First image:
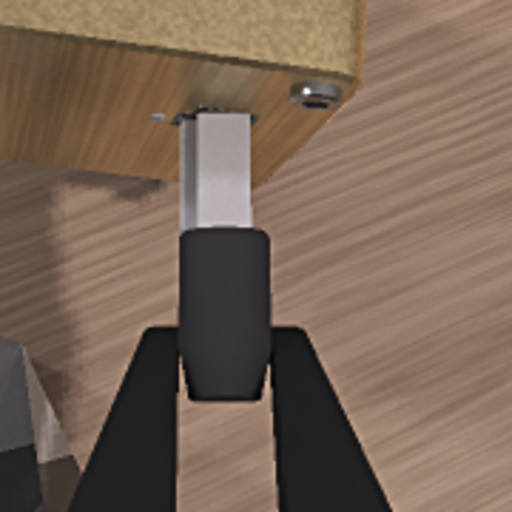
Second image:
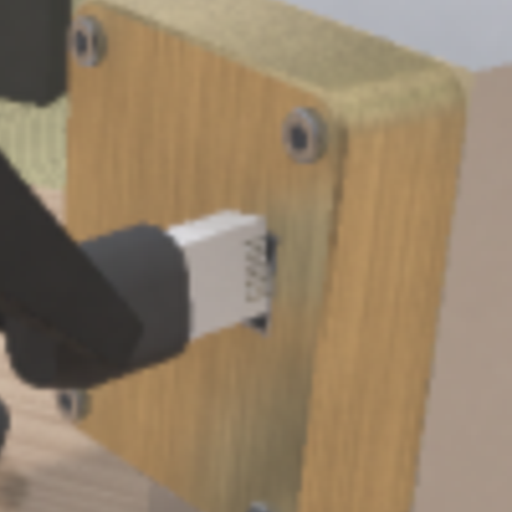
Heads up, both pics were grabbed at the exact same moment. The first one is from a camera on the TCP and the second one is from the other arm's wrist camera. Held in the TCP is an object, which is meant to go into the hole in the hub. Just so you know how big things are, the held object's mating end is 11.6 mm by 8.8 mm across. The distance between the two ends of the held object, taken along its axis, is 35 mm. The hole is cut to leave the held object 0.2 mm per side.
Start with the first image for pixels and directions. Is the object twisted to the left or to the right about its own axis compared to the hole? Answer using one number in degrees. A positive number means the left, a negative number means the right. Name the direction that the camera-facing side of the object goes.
10
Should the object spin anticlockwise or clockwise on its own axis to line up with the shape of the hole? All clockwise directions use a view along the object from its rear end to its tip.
Clockwise
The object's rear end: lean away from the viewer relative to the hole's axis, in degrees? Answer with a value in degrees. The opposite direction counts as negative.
1
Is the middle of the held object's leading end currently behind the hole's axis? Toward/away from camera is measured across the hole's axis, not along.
No
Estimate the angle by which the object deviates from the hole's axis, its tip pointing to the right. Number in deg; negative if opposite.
-5
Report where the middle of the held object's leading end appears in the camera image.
(223, 124)
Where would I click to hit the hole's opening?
(220, 124)
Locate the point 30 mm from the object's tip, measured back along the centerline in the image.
(224, 357)
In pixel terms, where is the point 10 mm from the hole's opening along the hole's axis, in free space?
(214, 197)
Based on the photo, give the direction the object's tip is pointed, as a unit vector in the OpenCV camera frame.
[0.00, -0.95, 0.33]
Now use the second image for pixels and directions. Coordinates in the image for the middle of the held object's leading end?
(249, 260)
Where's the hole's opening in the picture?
(251, 276)
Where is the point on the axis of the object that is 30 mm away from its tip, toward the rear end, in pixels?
(62, 323)
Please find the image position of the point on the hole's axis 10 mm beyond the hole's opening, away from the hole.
(187, 293)
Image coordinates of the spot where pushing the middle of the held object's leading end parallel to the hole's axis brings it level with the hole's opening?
(252, 259)
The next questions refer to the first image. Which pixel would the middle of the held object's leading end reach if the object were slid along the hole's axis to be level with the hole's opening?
(223, 120)
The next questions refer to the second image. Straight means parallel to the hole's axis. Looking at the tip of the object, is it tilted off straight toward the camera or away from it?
Away
